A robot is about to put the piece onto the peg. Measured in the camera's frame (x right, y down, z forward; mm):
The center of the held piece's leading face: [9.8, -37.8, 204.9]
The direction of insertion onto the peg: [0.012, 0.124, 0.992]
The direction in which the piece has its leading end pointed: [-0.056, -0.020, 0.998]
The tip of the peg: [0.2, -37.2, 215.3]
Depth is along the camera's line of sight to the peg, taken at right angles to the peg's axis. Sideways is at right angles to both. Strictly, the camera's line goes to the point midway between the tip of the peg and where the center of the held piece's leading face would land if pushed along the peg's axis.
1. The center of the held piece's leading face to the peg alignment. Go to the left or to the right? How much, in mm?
10 mm left
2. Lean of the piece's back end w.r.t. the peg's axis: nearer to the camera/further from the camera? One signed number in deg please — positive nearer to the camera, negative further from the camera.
8
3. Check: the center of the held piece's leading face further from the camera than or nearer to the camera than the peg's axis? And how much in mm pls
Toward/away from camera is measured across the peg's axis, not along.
0 mm
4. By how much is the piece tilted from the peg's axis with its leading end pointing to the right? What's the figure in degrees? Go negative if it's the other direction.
-4
